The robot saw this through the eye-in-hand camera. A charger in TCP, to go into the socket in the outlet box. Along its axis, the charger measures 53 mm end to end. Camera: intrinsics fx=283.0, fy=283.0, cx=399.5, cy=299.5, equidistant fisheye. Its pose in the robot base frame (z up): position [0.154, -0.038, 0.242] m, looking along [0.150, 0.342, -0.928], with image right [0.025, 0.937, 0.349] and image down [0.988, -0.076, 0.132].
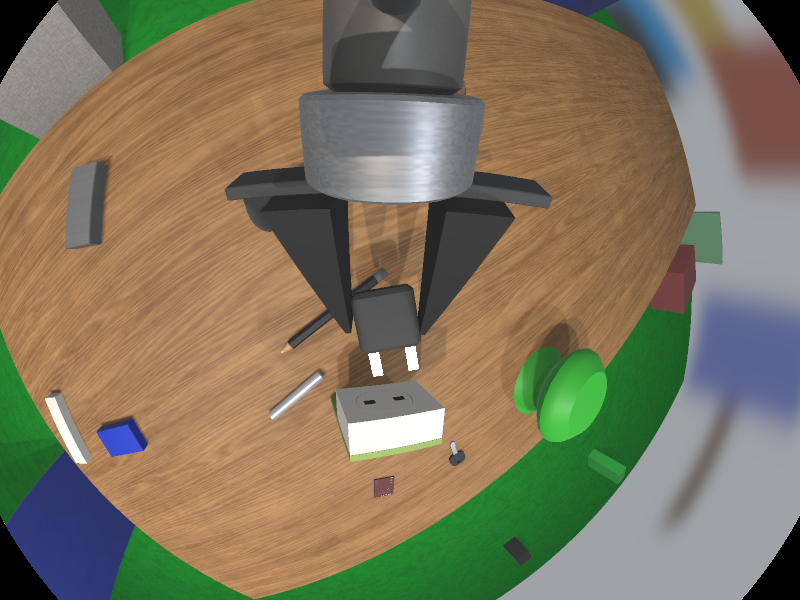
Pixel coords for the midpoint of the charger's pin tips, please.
(396, 372)
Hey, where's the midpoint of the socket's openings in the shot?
(384, 400)
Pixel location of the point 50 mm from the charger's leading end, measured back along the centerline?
(381, 293)
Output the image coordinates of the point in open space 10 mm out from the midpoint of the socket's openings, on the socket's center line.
(384, 388)
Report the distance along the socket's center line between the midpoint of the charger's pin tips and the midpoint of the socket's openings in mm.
30.5 mm
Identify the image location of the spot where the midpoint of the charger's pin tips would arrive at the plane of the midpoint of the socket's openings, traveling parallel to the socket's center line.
(395, 414)
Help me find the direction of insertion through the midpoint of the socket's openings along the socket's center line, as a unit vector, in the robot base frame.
[1.00, -0.05, 0.00]
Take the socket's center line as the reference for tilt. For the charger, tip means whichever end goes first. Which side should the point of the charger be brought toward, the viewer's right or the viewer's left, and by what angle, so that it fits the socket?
The viewer's left, 11°
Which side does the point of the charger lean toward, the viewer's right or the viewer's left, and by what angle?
The viewer's right, 11°
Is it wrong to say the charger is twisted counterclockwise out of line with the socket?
Yes
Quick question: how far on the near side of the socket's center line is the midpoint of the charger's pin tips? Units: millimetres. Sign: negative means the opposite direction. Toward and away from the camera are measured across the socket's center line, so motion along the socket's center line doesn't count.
19.9
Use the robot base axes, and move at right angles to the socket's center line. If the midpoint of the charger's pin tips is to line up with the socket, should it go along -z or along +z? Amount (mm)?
-z, 21.2 mm
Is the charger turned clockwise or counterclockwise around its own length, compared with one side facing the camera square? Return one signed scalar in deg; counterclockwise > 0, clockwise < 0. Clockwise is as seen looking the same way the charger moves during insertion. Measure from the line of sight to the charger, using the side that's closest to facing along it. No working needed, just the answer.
-2
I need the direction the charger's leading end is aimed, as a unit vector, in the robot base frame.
[0.99, 0.15, 0.00]
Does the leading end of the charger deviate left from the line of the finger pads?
No
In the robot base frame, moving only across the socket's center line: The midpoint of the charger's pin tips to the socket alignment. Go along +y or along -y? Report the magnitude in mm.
-y, 0.6 mm
